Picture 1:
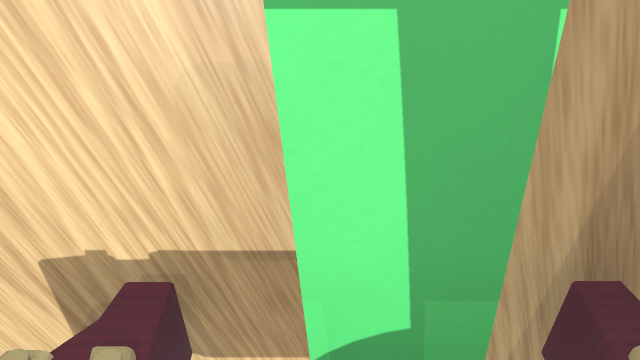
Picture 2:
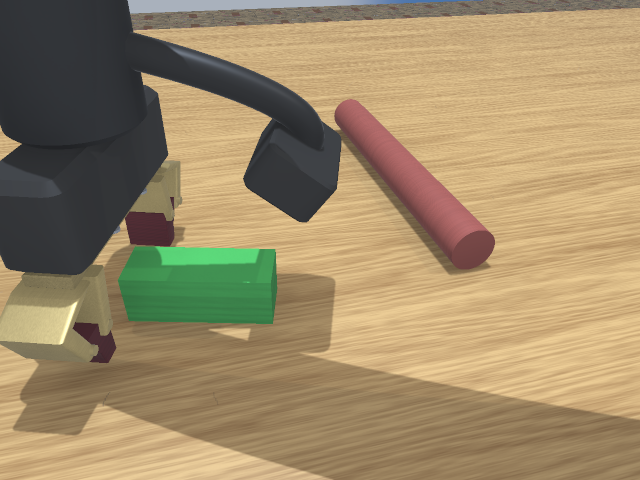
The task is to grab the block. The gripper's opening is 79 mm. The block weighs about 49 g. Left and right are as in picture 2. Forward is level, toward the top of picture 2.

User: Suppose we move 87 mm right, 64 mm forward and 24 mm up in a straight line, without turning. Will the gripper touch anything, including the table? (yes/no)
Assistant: yes
